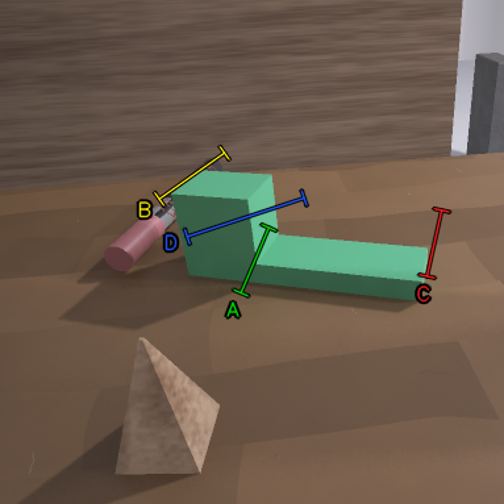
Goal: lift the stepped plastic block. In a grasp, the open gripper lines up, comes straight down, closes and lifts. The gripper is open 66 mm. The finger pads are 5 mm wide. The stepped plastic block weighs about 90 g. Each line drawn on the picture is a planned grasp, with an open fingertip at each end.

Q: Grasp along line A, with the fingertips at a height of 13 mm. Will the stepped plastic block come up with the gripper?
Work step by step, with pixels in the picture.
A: Open fingertips: (240, 292) and (268, 227)
Way in: clear.
The fingers overlap it by 36 mm from their tips.
Width at the pads: 32 mm
Once gripped, the pads press on it head-on.
Weight: about 90 g
Center of mass: (267, 238), 5 mm horizontally from the middle of where it's gripped
The pads can hold that.
Answer: Yes.
